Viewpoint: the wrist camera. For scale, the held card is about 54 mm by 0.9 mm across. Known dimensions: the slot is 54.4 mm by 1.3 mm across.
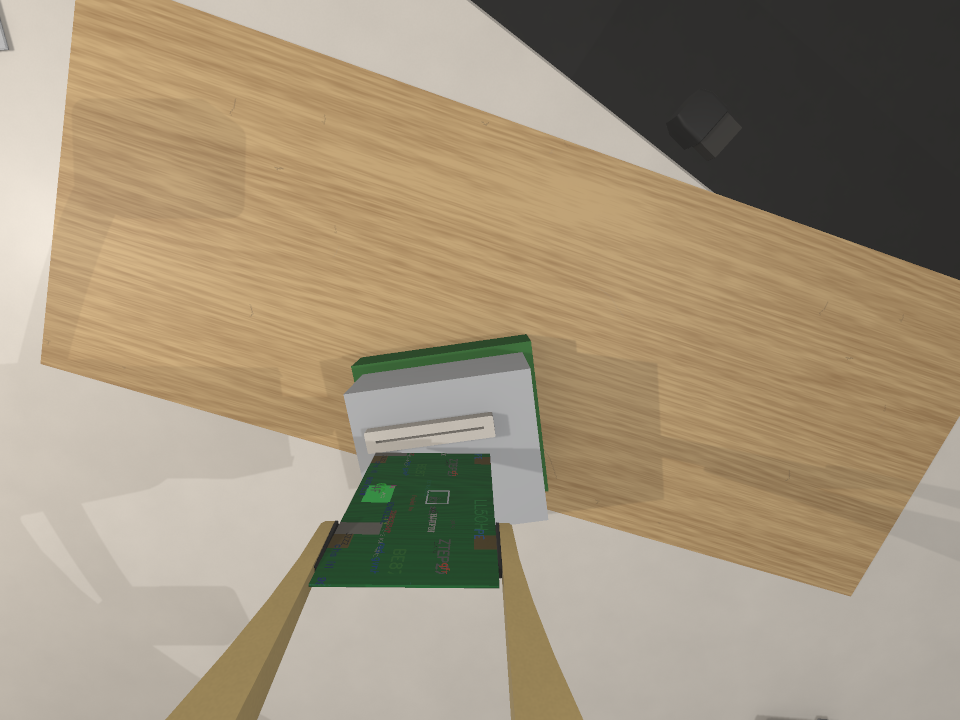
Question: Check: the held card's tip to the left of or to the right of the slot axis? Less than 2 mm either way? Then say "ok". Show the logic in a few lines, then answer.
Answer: Tip at (433, 453), slot at (429, 435)
Gap along the axis ≈ 11.0 mm
Pushed straight in, it lands at (435, 444)
Its miss has a component of 7.4 px right
Scale that way ≈ 2.02 px/mm
Offset = 7.4 / 2.02 = 3.7 mm
=> Right
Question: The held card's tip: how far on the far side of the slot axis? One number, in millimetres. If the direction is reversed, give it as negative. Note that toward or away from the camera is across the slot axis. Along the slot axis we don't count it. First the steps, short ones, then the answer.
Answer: Tip at (433, 453), slot at (429, 435)
Gap along the axis ≈ 11.0 mm
Pushed straight in, it lands at (435, 444)
Its miss has a component of 7.7 px to the far side
Scale that way ≈ 1.87 px/mm
Offset = 7.7 / 1.87 = 4.1 mm
=> 4.1
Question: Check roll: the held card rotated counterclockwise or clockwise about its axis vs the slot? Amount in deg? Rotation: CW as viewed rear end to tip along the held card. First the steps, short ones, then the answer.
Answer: Across its tip, its midline runs from (378, 453) to (487, 454)
Matched to the slot, that would run from (379, 460) to (486, 446)
So it's rolled about 9° clockwise
=> Clockwise, 9°
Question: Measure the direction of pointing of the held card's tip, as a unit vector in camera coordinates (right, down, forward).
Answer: [-0.01, -0.23, 0.97]
